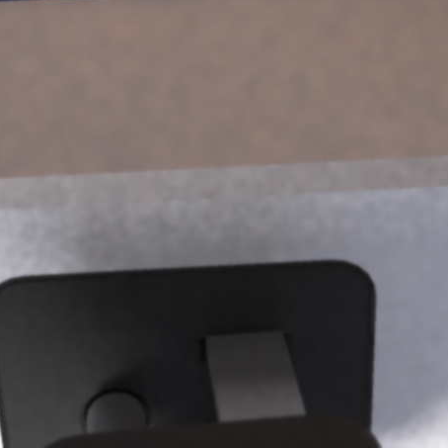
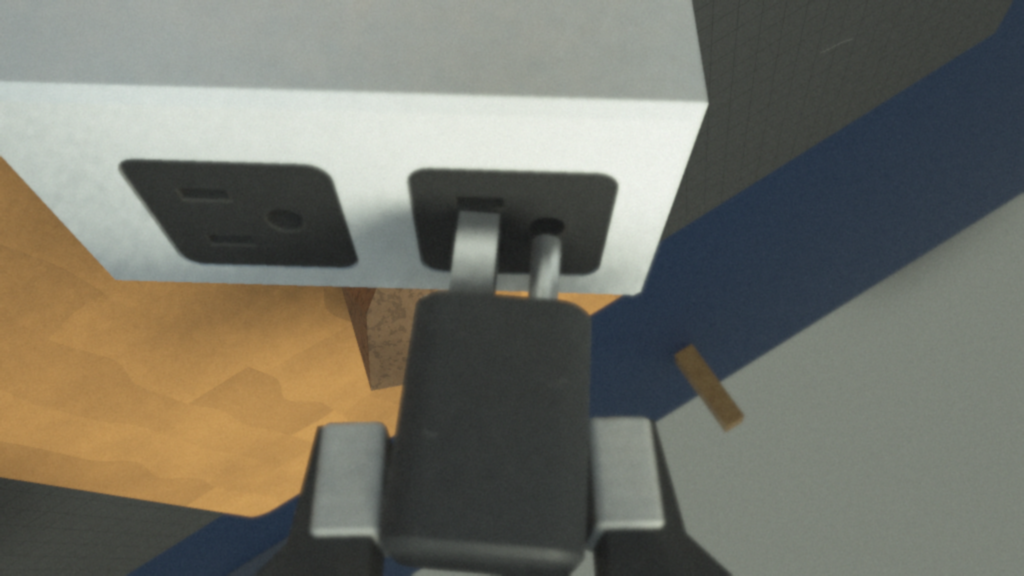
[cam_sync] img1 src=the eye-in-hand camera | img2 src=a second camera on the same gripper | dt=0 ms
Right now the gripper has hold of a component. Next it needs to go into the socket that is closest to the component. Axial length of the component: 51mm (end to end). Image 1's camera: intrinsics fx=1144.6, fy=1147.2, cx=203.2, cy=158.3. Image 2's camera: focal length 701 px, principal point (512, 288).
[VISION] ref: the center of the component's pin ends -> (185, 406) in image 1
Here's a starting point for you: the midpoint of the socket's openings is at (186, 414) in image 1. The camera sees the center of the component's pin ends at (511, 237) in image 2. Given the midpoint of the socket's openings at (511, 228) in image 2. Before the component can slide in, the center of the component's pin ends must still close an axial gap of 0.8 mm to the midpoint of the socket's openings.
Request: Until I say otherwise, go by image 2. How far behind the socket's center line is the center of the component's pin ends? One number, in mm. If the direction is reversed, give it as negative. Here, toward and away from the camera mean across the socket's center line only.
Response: 1.5
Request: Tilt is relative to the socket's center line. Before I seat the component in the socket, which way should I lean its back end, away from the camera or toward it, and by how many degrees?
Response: Toward the camera, by 2 degrees.
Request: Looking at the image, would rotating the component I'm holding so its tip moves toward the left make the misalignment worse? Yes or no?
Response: No
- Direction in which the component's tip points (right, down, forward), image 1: [-0.09, -0.42, 0.90]
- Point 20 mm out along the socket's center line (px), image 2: (508, 337)
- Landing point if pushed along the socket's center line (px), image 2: (511, 233)
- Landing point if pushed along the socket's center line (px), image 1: (185, 400)
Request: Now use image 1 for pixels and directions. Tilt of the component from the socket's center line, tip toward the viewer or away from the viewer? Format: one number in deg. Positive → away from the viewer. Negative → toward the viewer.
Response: 2
